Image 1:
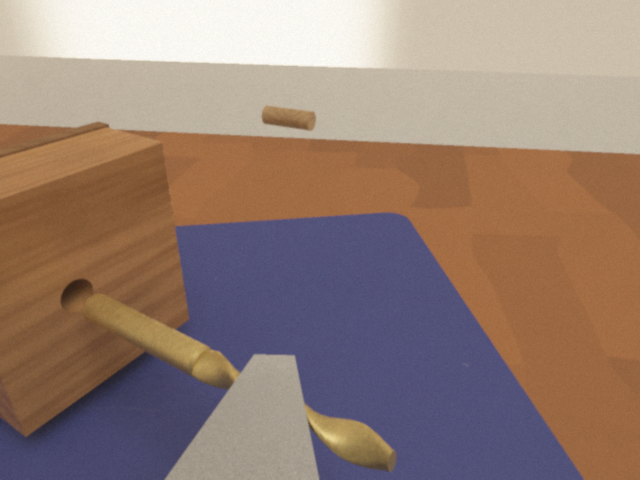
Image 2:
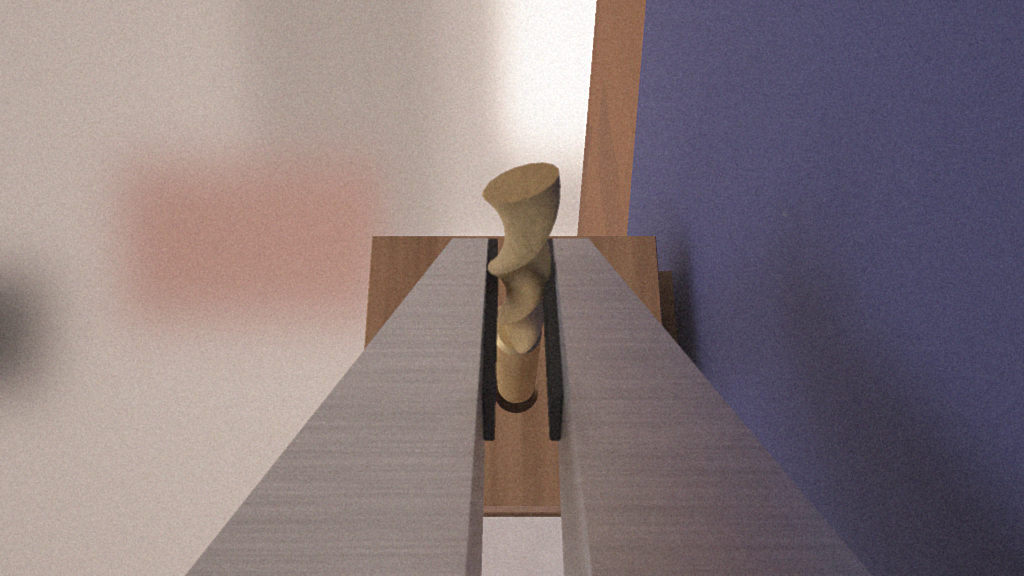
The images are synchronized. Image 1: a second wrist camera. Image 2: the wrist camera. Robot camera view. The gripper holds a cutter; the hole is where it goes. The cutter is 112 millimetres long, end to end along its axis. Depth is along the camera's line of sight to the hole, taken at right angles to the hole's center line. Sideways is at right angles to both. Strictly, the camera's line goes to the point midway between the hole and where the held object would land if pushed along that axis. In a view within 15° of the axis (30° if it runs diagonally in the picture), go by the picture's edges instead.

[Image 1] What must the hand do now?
It's lined up and straight, so guide it straight in.
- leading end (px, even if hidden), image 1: (93, 306)
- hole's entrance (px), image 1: (77, 295)
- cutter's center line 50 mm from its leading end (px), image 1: (202, 362)
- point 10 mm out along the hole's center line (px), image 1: (95, 305)
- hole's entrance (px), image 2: (516, 390)
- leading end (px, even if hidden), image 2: (516, 385)
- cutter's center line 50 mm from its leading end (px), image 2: (517, 331)
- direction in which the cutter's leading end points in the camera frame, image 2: [0.00, 0.34, 0.94]
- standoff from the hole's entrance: 10 mm
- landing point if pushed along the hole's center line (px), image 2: (516, 393)
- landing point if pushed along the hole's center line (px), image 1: (75, 296)
